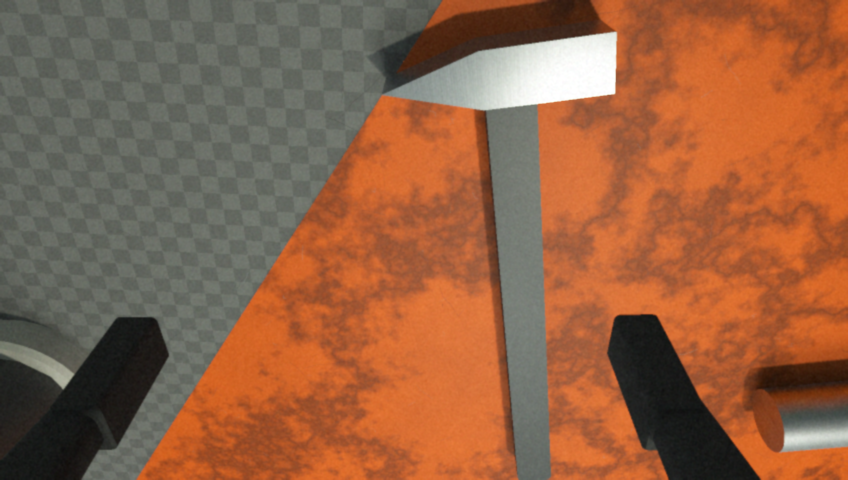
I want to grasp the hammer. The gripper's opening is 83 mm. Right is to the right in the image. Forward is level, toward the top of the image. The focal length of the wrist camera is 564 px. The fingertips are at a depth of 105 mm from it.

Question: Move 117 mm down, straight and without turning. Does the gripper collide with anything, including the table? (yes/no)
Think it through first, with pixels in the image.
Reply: Path of the gripper's tip: (384, 335) to (409, 119)
Height above the table: 169 mm to 53 mm
Nothing is in the way.
Answer: no
